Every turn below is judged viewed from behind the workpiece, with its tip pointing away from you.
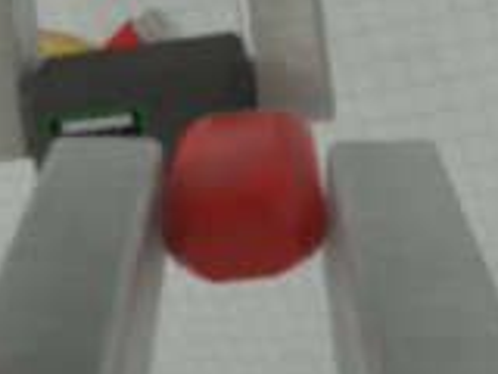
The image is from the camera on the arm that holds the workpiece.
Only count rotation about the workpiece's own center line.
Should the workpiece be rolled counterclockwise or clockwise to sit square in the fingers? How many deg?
Clockwise, 8 deg
